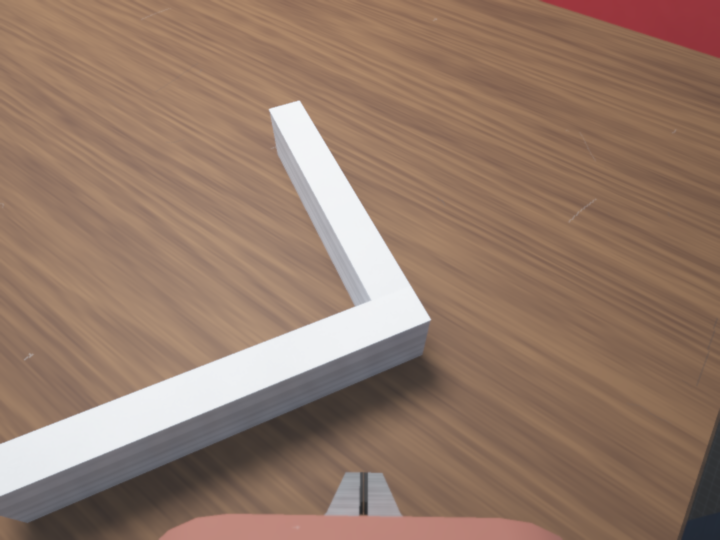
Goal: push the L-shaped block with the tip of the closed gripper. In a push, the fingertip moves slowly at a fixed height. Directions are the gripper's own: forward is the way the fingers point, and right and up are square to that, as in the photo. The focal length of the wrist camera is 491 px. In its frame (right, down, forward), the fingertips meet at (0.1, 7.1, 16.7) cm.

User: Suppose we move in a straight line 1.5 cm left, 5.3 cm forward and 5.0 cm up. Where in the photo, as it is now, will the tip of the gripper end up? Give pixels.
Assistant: (329, 295)

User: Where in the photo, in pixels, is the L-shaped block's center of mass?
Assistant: (281, 301)

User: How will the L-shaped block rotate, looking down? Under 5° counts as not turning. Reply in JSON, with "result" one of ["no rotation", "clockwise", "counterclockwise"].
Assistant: {"result": "counterclockwise"}
